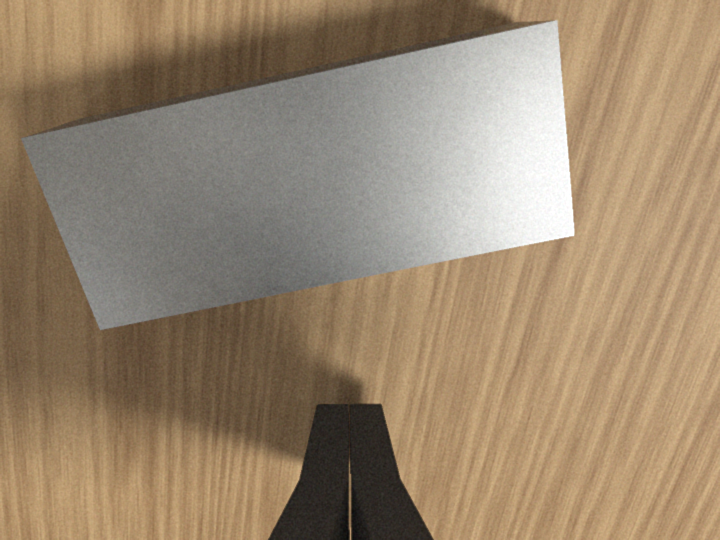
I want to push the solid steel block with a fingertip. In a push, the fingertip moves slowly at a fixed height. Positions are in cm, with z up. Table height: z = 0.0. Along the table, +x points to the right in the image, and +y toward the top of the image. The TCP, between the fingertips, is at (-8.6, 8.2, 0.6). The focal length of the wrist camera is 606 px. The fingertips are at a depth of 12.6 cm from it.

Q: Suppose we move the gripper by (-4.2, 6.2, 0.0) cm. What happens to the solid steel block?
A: It slides, and turns clockwise by about 40° (seen from above).
